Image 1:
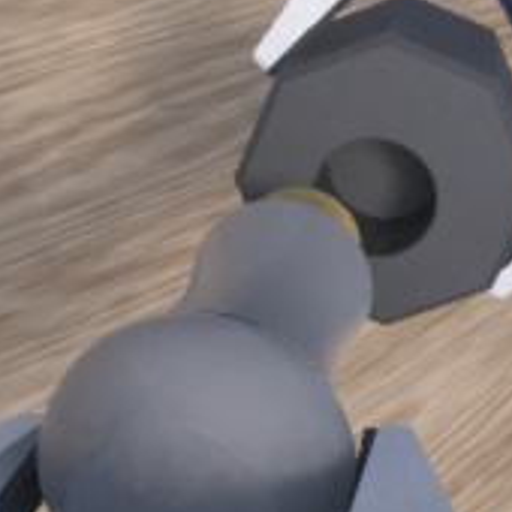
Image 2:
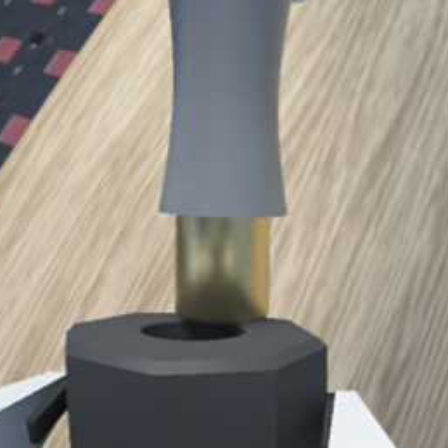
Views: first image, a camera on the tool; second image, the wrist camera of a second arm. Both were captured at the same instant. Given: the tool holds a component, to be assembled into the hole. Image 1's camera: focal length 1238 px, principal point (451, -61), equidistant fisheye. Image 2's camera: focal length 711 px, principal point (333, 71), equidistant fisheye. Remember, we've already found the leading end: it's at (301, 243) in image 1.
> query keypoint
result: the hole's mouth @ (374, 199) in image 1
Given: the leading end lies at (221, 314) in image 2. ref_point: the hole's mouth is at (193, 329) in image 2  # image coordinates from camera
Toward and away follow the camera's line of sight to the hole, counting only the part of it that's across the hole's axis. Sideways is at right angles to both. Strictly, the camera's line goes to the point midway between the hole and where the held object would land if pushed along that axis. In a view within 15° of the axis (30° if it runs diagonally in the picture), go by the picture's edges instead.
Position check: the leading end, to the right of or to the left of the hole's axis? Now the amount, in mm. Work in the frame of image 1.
Left, 8.4 mm
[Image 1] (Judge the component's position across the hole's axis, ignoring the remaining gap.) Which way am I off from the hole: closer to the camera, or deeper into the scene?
Deeper into the scene.
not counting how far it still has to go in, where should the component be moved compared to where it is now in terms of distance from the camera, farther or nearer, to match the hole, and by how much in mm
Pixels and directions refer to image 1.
nearer, 10.9 mm
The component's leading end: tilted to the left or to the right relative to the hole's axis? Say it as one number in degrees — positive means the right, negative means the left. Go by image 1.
0
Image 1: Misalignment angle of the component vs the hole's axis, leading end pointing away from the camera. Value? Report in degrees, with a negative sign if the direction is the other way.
1
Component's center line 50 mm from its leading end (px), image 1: (243, 367)
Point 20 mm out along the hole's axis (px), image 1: (362, 240)
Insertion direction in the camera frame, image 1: [0.02, -0.09, 1.00]
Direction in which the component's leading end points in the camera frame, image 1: [0.02, -0.07, 1.00]
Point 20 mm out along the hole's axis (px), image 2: (192, 221)
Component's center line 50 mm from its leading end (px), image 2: (227, 65)
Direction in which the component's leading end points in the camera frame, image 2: [-0.02, 0.99, -0.15]
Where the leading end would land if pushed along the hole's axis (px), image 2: (222, 317)
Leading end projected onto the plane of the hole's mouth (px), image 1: (302, 241)
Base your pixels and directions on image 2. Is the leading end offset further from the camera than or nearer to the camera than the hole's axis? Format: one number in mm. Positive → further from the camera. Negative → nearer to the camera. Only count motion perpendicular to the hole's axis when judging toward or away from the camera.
12.6
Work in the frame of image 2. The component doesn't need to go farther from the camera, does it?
No, it doesn't.
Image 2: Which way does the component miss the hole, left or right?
right
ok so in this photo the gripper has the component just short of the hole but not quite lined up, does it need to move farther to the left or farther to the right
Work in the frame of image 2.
farther to the left
